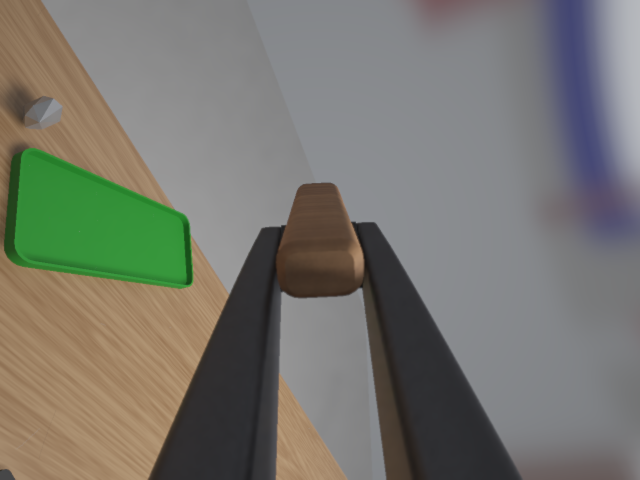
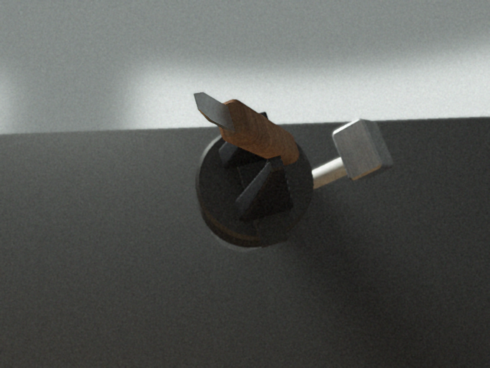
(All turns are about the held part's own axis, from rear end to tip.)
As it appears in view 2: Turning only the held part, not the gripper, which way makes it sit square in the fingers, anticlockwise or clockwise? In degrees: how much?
0°

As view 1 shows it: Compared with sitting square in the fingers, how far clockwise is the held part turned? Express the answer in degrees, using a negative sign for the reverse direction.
0

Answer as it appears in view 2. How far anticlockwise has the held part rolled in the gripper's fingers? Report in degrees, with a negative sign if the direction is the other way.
0

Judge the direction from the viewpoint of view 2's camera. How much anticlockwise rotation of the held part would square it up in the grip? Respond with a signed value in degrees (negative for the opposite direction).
0
